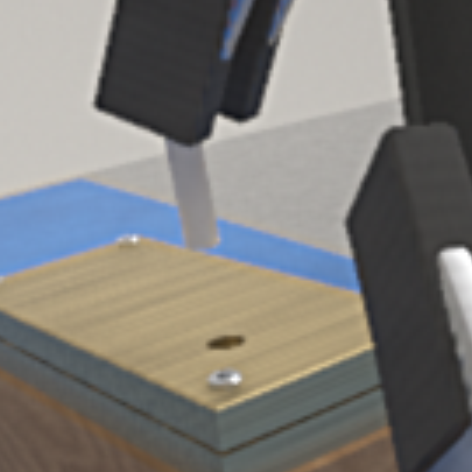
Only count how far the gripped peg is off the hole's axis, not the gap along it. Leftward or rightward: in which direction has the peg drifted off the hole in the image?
Leftward

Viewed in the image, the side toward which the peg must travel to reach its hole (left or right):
Right
